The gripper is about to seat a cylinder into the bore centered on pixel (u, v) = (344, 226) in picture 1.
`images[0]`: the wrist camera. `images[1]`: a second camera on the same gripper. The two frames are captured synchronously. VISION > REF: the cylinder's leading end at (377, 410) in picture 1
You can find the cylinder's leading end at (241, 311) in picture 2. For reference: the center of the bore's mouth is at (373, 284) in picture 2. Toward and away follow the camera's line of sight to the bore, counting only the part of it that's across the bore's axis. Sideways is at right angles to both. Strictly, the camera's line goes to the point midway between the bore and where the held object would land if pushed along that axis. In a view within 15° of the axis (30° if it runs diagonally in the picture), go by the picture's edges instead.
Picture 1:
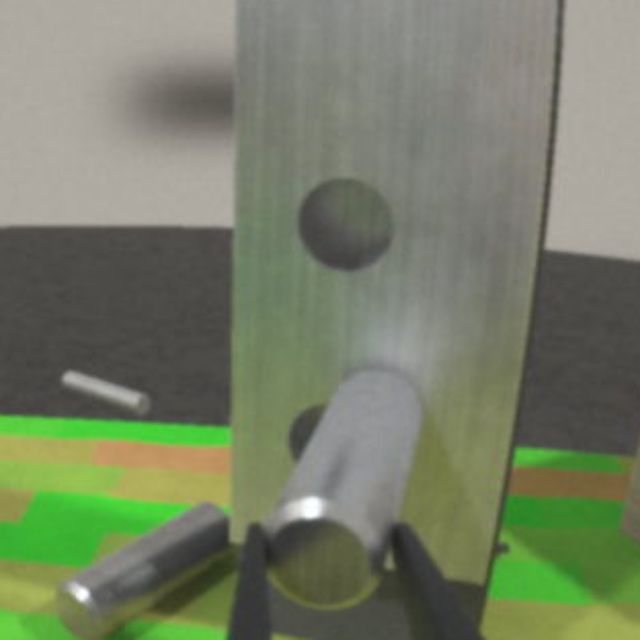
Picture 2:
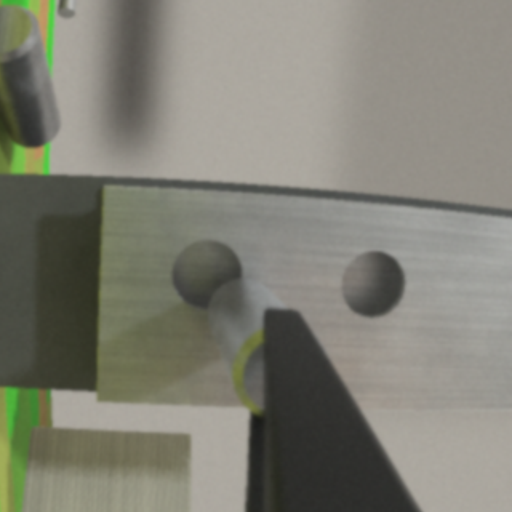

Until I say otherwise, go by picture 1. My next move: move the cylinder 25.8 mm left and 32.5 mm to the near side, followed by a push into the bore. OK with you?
Yes. It's already straight, so go ahead.
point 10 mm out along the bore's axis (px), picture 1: (336, 234)
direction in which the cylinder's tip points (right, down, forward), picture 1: [0.31, -0.45, 0.84]
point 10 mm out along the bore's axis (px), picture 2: (384, 290)
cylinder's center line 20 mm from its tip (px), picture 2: (251, 326)
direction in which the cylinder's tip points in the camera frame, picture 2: [-0.05, -0.22, 0.97]
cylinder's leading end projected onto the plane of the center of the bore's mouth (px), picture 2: (241, 311)
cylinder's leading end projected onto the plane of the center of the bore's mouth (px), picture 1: (378, 408)
